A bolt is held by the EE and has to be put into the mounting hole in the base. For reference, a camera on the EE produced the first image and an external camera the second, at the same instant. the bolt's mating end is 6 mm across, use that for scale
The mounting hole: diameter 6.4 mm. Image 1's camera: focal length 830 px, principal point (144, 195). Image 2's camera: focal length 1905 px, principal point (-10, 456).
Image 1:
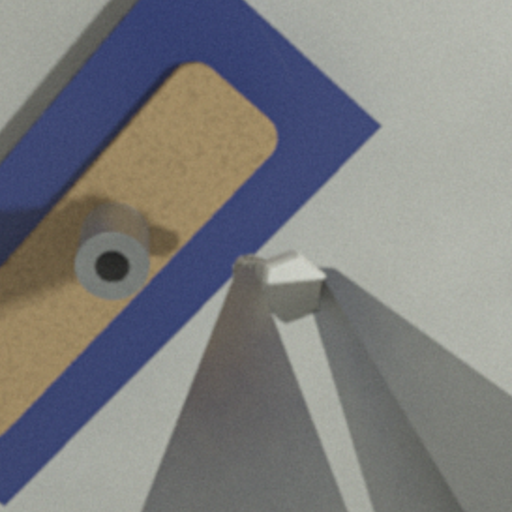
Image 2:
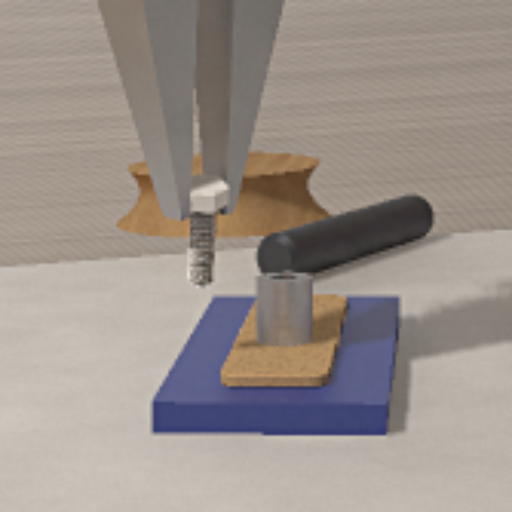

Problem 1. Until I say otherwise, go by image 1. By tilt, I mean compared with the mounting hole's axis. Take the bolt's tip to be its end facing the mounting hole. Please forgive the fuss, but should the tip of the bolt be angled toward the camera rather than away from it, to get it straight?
Yes
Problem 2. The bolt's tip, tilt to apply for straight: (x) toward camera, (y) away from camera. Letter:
x
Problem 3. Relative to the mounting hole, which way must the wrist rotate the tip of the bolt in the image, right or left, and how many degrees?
Right, 9.9 degrees
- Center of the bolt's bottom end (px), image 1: (248, 270)
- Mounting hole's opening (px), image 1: (112, 266)
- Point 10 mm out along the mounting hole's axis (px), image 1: (110, 291)
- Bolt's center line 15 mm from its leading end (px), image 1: (273, 280)
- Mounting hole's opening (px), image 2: (284, 277)
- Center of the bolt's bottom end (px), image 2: (200, 280)
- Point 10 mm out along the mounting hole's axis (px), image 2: (284, 235)
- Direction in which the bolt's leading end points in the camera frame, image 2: [0.02, 0.81, 0.59]
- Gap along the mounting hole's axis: 2.5 mm
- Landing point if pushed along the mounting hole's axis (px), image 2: (200, 290)
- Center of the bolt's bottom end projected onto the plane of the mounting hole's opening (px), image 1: (246, 264)
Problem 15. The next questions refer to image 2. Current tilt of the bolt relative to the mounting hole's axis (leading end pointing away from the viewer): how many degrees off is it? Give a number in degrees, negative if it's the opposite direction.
20.3
